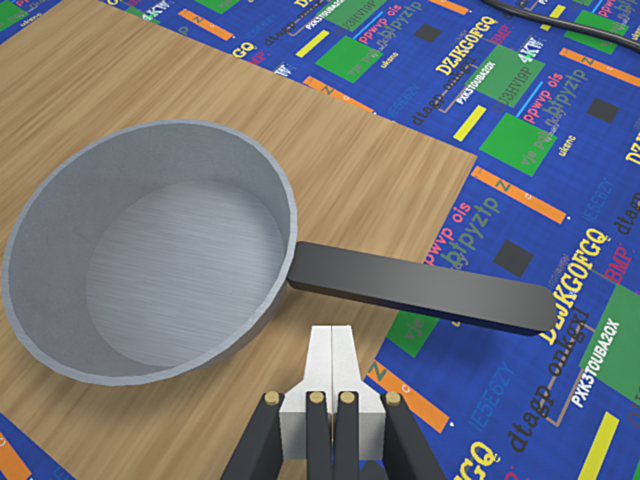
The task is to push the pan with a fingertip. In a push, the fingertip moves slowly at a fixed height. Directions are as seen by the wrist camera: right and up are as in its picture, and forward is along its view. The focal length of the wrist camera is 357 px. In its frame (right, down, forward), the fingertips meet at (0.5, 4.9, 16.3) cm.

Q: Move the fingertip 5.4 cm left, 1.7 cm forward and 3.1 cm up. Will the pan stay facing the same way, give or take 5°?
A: Yes

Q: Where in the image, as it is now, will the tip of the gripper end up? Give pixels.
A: (222, 274)

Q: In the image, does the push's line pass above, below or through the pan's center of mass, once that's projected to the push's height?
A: Through it

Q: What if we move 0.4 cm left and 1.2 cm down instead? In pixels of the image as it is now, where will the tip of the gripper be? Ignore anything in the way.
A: (322, 372)

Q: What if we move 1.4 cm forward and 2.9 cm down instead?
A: (330, 396)

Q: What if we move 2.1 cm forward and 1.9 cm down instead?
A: (330, 370)

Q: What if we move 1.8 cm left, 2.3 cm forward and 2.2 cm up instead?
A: (295, 292)

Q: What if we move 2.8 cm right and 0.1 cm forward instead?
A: (391, 345)

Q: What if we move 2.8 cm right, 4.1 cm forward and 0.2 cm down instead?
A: (378, 328)
